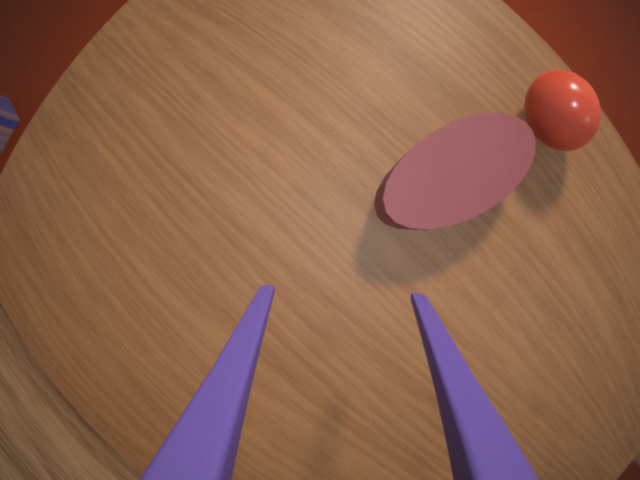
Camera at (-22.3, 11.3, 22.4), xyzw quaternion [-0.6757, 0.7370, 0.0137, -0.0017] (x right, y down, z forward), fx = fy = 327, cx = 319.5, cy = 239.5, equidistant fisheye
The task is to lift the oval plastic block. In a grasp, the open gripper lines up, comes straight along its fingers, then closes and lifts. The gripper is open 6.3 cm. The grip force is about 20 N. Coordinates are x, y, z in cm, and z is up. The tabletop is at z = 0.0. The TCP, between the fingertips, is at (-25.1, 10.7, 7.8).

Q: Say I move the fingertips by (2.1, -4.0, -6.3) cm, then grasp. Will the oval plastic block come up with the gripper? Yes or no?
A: No

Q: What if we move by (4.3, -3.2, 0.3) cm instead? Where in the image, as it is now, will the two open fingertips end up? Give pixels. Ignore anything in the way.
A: (337, 187) and (470, 198)

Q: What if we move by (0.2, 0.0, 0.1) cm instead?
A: (273, 284) and (411, 292)

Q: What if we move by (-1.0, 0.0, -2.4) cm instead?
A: (283, 300) and (400, 306)

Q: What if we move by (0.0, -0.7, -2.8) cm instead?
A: (294, 279) and (409, 285)

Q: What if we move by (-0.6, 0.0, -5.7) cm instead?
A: (289, 283) and (388, 288)

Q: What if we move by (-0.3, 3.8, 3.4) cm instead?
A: (167, 315) and (331, 332)

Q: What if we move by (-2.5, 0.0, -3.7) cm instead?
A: (289, 320) and (396, 325)
